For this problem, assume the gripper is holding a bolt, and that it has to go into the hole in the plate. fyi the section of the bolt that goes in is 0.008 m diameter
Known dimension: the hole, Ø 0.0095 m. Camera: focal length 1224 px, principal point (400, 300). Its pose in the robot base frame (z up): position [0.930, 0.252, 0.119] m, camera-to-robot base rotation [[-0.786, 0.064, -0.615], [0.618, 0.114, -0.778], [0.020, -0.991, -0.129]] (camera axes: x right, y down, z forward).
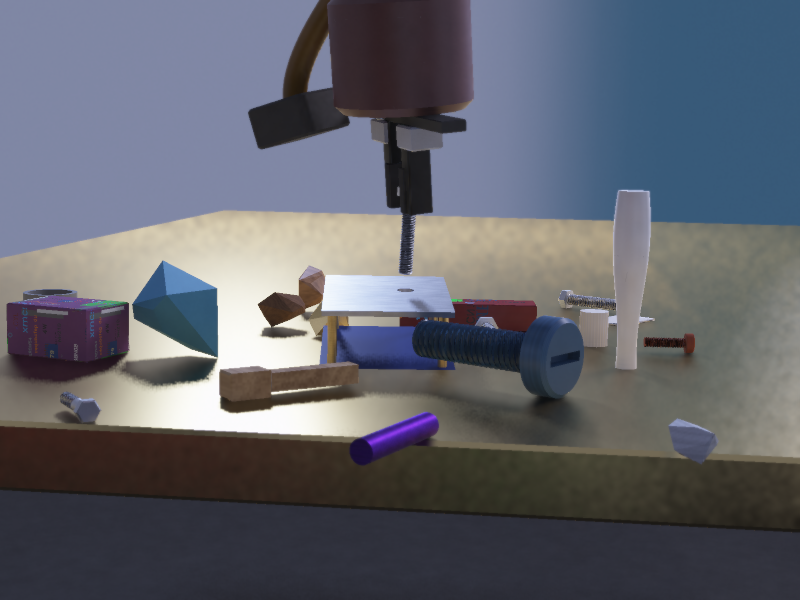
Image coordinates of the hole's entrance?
(405, 290)
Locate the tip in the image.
(405, 273)
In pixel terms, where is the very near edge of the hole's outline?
(405, 292)
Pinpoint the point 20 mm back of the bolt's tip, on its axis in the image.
(407, 238)
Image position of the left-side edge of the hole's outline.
(396, 290)
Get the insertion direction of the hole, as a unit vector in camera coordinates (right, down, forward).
[-0.02, 0.97, 0.23]
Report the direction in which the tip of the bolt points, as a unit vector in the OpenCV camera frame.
[-0.06, 0.95, 0.31]
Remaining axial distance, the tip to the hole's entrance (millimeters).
9.6 mm
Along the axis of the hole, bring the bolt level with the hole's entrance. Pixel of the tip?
(404, 289)
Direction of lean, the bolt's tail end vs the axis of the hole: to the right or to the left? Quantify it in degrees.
2° right
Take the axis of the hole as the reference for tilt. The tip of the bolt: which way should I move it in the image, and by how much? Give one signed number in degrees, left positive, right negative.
-2°
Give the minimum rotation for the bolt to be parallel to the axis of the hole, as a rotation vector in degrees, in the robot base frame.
[5, -1, 0]
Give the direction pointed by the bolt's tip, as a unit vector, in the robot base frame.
[-0.08, -0.17, -0.98]
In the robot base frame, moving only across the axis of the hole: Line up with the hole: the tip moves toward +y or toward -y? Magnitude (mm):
0.8 mm +y
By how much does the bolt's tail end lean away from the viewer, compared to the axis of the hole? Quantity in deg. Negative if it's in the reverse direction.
-5
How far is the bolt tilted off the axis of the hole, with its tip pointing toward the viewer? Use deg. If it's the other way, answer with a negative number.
-5
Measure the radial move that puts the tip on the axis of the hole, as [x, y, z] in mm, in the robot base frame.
[0.3, 0.8, -0.1]
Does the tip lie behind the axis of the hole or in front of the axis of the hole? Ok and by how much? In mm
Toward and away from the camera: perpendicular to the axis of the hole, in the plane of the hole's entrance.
Unclear from this view: probably between 5.0 mm in front and 6.0 mm behind. A closer look or another angle would help.
